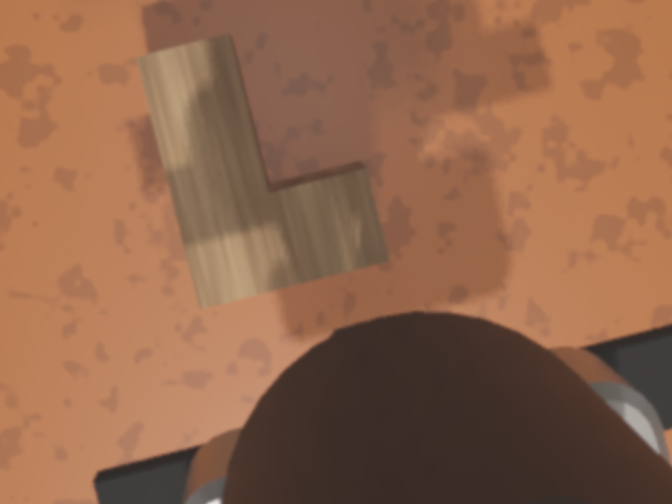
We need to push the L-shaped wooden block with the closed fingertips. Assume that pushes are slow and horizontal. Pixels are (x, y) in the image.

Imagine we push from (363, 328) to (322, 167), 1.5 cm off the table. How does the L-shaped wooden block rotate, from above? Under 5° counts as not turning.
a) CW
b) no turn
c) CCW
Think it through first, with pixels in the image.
In the image, it goes mostly up.
The center of mass is at (247, 182).
The push's line passes right of the center of mass.
Pushing up, right of the center of mass, turns it counterclockwise.
Answer: c
